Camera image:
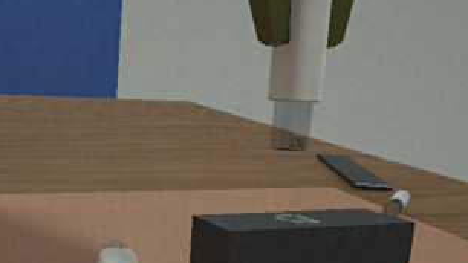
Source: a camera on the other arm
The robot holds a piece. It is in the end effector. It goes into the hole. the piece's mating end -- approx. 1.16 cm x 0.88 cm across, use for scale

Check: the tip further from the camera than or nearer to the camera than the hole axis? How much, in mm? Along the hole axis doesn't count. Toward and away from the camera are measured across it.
Can't tell exactly from this view: probably between 1.0 mm further and 13.0 mm further. A closer look or another angle would help.

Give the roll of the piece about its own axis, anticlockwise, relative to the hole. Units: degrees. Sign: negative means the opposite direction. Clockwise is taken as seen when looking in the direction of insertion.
0.2
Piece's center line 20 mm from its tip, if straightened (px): (295, 85)
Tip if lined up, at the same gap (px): (303, 152)
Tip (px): (288, 149)
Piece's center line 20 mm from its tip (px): (295, 85)
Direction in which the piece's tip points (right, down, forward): [-0.04, 0.96, 0.26]
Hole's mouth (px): (296, 218)
